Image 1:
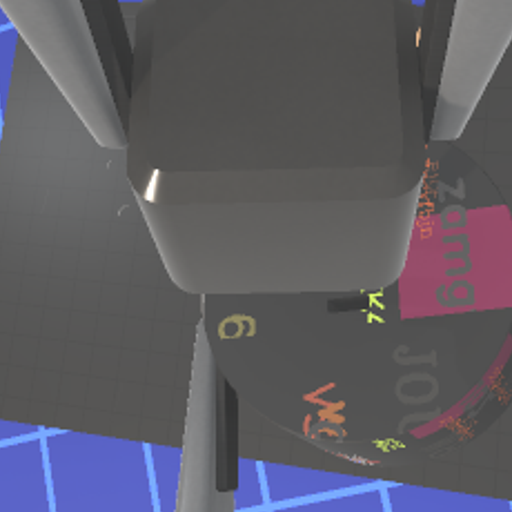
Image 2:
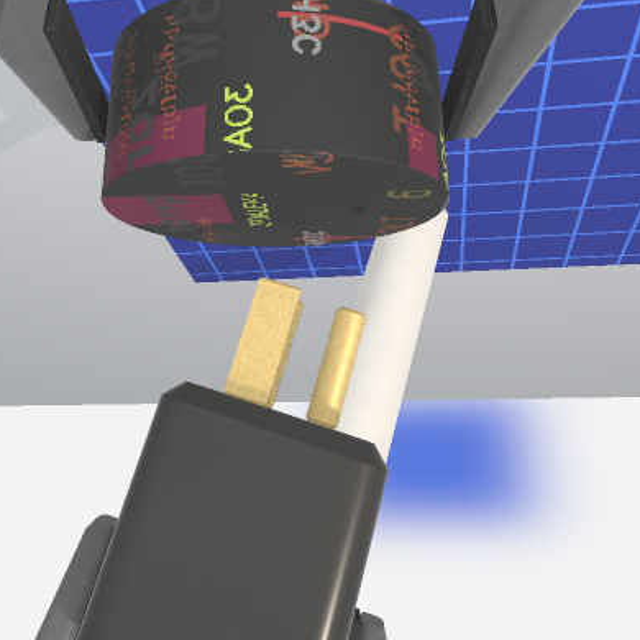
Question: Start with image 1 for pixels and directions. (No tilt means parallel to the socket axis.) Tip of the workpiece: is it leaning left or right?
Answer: Left.

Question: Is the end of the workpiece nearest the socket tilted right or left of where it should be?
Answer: left
